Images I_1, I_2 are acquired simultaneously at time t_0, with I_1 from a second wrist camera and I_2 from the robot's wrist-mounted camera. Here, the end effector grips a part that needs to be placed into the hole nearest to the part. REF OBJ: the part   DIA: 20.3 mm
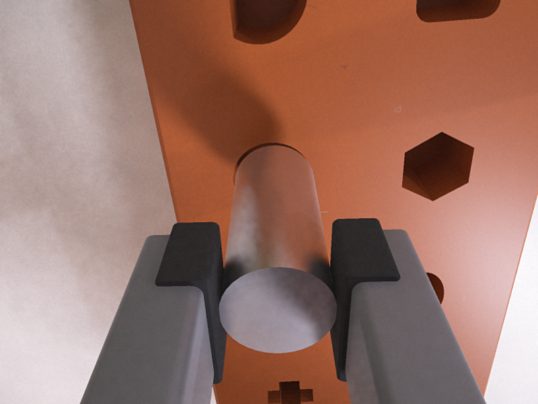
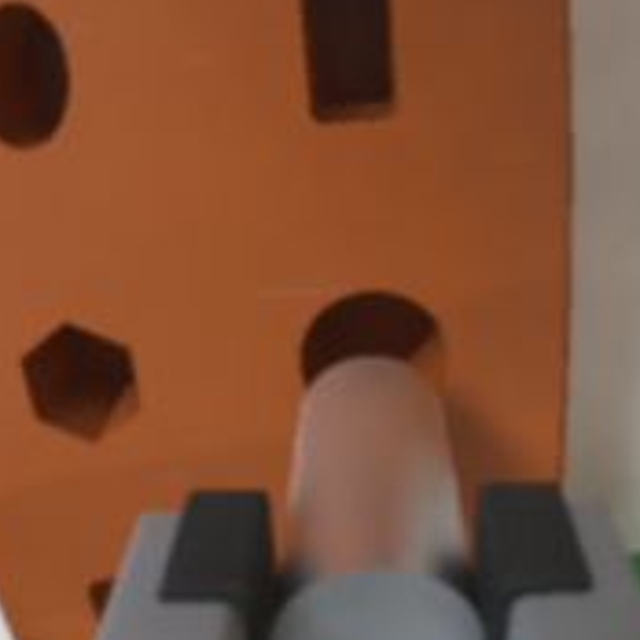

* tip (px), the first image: (274, 181)
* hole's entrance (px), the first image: (272, 179)
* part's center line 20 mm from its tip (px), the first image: (275, 225)
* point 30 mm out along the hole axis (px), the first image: (273, 241)
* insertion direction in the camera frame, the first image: [0.00, -0.52, 0.86]
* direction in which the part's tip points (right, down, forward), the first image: [0.00, -0.52, 0.85]
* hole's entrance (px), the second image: (374, 361)
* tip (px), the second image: (371, 422)
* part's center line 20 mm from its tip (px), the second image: (373, 499)
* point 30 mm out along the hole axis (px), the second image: (377, 465)
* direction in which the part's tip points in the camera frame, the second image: [0.00, -0.50, 0.87]
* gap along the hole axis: 10.3 mm
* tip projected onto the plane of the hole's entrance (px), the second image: (370, 390)
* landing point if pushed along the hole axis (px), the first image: (274, 163)

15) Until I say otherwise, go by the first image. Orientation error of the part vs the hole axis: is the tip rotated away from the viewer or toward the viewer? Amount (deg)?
1° toward

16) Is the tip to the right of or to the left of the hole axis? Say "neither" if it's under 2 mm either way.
neither

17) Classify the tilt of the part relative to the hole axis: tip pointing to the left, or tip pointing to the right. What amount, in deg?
0°

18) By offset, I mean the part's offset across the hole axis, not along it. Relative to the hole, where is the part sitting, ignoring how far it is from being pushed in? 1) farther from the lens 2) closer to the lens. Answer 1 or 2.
2

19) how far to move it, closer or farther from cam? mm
farther, 4.8 mm
